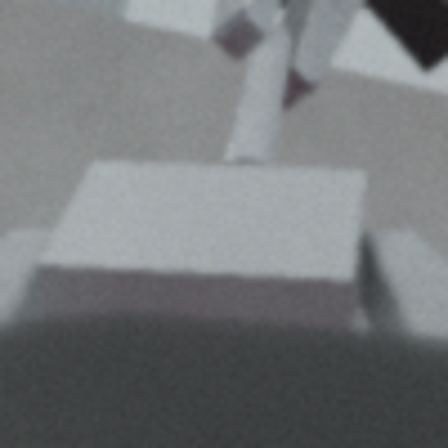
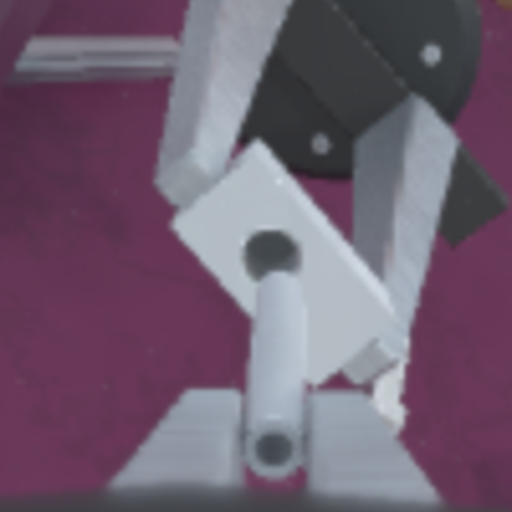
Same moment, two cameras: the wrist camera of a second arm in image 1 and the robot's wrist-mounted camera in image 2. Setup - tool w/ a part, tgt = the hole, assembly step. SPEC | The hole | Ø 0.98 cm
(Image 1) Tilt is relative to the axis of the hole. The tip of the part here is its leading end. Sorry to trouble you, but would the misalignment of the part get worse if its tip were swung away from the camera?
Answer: No
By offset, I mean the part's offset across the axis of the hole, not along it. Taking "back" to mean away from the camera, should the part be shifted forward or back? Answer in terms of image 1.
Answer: forward
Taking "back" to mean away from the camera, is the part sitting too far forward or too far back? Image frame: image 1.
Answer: too far back
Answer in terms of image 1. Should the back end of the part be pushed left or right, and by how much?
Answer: Right, 2°
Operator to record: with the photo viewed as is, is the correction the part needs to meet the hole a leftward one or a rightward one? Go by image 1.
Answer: Rightward
